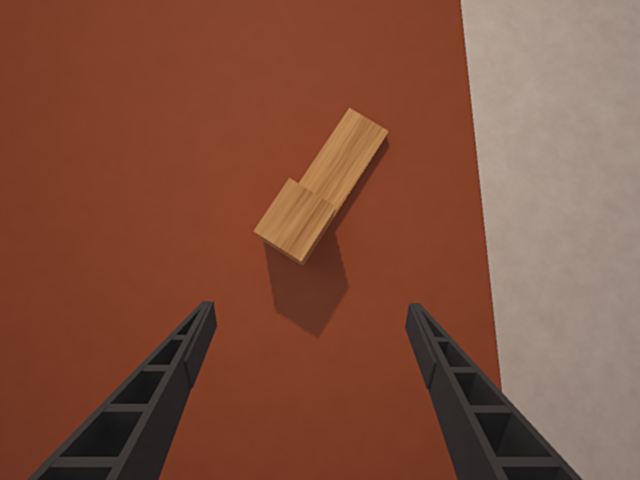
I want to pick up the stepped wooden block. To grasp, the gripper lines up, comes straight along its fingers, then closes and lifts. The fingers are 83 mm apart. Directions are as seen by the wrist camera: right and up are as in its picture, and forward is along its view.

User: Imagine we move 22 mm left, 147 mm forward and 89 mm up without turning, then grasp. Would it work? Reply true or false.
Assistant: false

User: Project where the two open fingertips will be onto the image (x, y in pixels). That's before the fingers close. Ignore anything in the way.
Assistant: (243, 174) and (337, 176)

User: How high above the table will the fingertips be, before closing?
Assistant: 24 mm

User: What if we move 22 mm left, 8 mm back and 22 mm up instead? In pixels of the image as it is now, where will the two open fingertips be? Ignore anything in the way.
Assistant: (156, 265) and (358, 267)

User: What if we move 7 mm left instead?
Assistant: (199, 313) and (390, 315)

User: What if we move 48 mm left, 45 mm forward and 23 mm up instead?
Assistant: (157, 256) and (302, 258)

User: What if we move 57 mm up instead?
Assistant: (215, 181) and (406, 184)

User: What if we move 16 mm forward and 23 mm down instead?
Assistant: (226, 354) and (398, 355)

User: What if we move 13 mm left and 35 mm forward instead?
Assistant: (211, 299) and (365, 300)

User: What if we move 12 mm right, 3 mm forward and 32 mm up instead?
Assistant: (245, 238) and (431, 241)

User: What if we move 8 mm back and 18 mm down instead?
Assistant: (209, 361) and (411, 362)
